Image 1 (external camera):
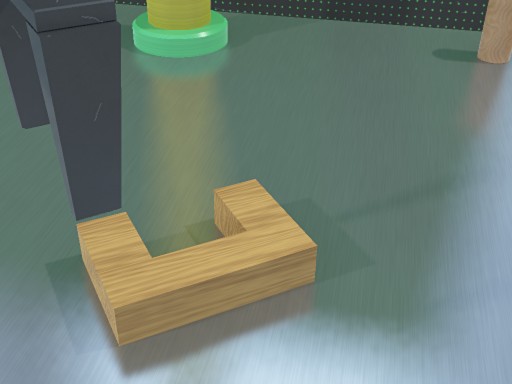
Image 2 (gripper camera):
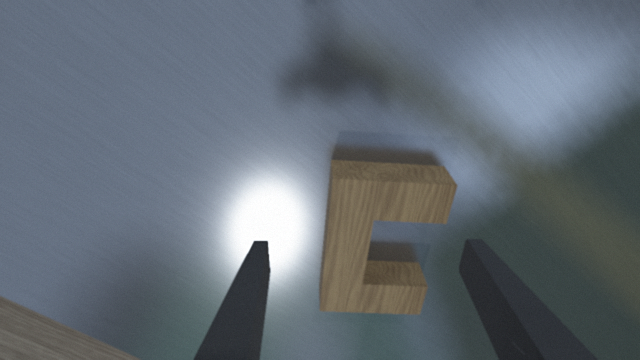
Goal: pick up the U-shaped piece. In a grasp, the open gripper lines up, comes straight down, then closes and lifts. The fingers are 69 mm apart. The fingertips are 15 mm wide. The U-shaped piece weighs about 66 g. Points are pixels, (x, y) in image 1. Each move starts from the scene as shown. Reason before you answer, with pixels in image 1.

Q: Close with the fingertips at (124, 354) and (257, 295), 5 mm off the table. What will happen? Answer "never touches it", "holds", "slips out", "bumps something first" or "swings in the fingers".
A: Way in: a finger hits the U-shaped piece at (251, 261).
Answer: bumps something first

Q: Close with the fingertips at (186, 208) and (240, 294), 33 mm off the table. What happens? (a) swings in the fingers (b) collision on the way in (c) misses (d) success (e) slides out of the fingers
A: Way in: clear.
Between the pads: nothing. They close 10 mm short of it.
Answer: c

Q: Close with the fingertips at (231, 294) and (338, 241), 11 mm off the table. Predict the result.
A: Way in: a finger hits the U-shaped piece at (229, 273).
Answer: A finger hits the U-shaped piece on the way in.
